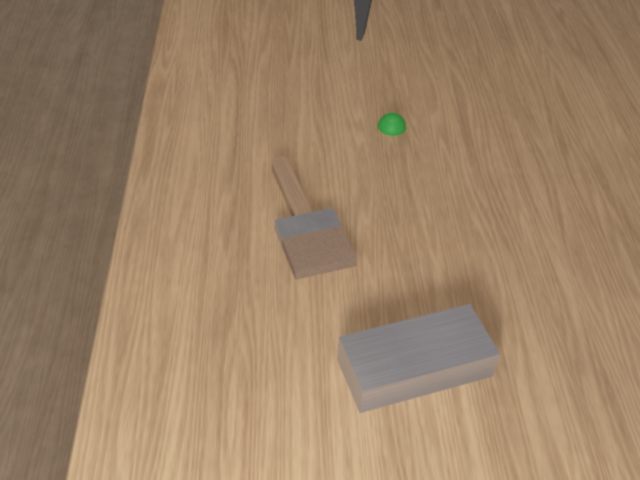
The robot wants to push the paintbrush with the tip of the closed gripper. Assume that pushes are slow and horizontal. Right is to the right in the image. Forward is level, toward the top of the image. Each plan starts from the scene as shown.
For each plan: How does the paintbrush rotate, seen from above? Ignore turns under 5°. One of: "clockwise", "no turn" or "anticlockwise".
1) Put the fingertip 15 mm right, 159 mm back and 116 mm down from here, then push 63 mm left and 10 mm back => clockwise
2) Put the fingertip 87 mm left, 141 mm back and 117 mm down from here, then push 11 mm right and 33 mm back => anticlockwise
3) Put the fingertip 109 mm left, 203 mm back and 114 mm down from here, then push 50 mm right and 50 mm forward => clockwise
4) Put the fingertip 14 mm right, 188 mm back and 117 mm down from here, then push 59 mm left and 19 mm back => clockwise
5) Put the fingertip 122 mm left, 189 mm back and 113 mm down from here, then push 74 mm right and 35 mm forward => clockwise
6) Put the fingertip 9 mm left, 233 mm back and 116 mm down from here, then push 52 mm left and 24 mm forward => clockwise
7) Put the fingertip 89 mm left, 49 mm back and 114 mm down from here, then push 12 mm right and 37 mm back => no turn
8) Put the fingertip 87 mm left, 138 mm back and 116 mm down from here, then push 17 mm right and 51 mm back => anticlockwise
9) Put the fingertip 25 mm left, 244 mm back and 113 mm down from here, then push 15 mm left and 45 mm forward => no turn
